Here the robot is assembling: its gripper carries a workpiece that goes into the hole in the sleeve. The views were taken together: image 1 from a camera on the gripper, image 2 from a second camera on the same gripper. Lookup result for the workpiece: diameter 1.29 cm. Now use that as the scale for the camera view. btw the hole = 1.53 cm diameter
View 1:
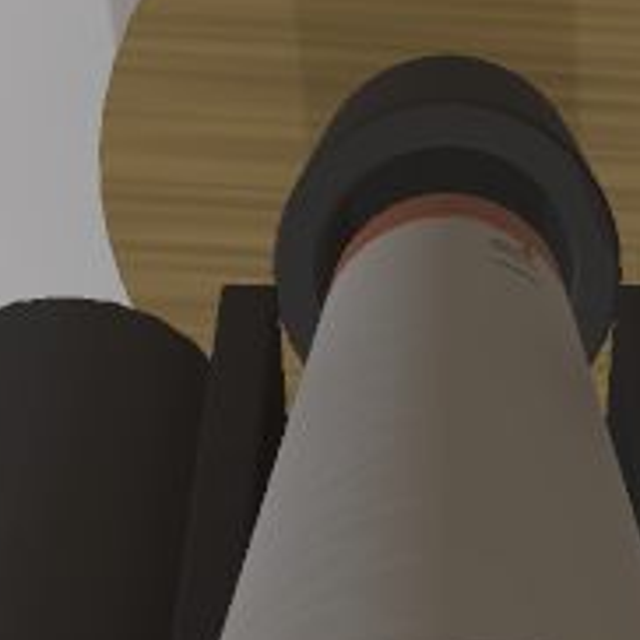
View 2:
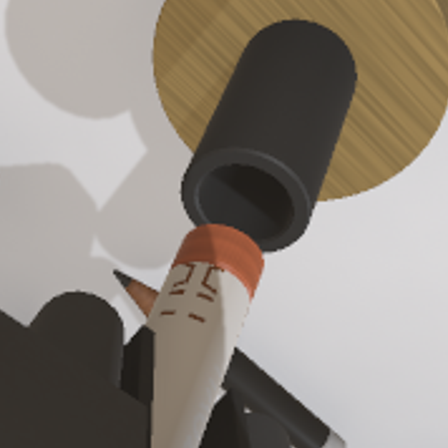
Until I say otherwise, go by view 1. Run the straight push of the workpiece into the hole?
Yes. It's lined up and straight, so slide it straight in.
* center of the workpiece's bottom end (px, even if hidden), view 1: x=447, y=307
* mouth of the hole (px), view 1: x=447, y=272
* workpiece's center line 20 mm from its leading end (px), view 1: x=446, y=404
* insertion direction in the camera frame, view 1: [0.00, -0.14, 0.99]
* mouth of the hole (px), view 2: x=243, y=206
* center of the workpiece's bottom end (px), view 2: x=224, y=252
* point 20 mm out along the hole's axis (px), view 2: x=204, y=299
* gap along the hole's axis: 10.3 mm
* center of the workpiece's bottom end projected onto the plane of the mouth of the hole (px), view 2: x=243, y=206
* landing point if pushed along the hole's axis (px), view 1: x=447, y=270
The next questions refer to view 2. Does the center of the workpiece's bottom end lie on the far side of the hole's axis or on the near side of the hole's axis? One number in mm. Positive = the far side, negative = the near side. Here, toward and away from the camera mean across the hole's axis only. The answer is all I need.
0.1
